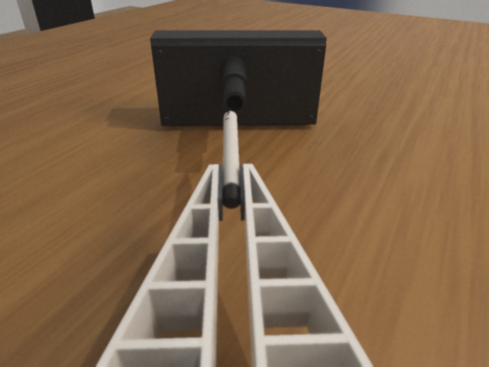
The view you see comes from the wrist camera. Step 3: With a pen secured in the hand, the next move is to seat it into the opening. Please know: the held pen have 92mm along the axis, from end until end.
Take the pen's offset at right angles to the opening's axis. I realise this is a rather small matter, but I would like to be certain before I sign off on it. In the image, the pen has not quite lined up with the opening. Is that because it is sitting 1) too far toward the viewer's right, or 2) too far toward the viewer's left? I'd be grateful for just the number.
2
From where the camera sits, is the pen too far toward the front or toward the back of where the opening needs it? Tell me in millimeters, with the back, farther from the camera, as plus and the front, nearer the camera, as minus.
+3.0 mm
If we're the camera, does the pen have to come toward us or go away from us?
toward us
